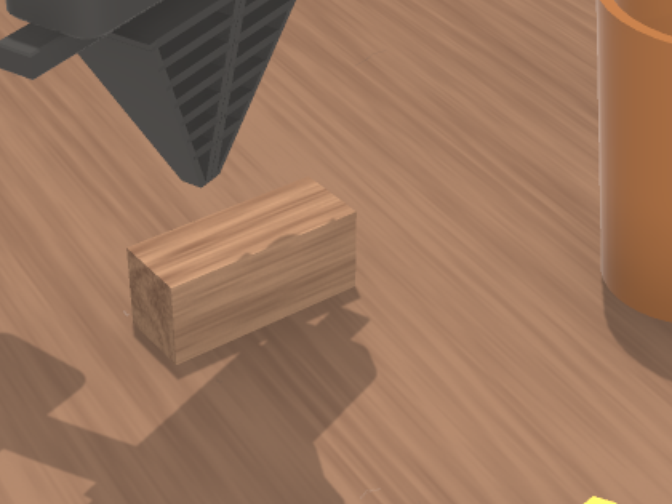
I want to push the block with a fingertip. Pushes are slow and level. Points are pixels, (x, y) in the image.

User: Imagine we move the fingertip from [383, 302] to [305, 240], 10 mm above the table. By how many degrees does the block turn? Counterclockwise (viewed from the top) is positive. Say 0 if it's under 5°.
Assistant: 34
